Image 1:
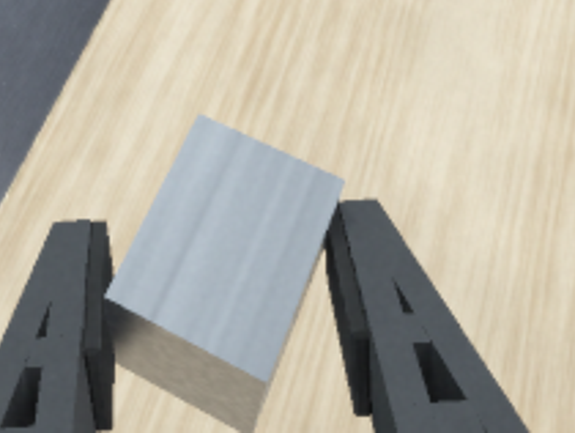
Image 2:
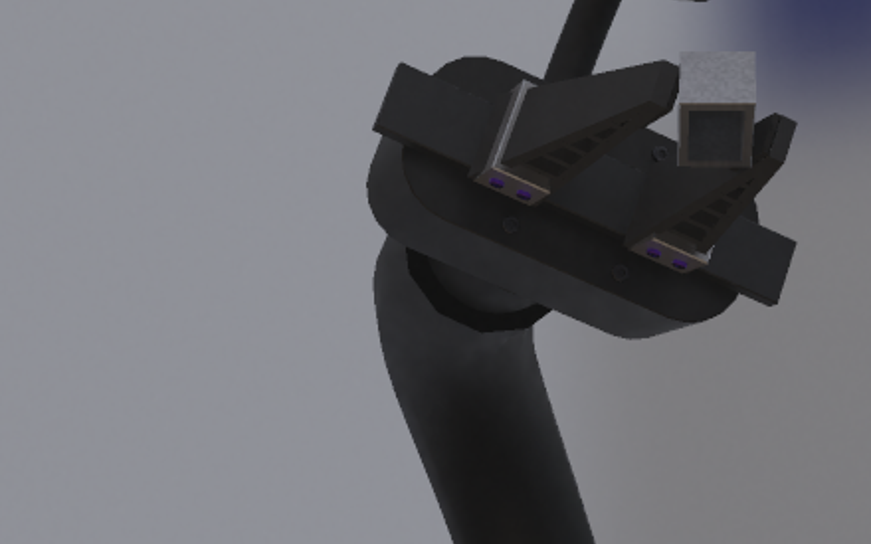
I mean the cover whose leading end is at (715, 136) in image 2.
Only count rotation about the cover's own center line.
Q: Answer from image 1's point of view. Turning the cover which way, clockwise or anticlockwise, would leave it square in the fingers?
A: anticlockwise

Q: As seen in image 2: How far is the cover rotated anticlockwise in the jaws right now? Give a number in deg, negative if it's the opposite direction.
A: 29

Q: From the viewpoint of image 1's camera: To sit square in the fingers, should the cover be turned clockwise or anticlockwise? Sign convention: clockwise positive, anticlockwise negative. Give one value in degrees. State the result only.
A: -29

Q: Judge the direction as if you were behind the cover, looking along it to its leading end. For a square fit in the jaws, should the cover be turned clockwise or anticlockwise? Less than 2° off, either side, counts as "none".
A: anticlockwise
